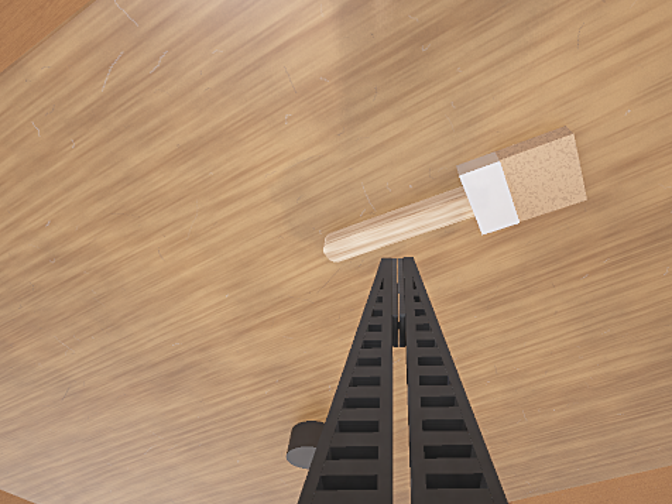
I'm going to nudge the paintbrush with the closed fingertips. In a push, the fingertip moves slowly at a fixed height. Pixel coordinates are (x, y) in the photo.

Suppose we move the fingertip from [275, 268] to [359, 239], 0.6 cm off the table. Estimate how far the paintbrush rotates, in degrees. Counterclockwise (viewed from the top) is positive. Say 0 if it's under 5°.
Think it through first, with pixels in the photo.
In the photo, it goes mostly right.
The center of mass is at [471, 200].
The push's line passes through the center of mass.
Pushing right, through the center of mass, slides it with almost no turn.
Answer: 0
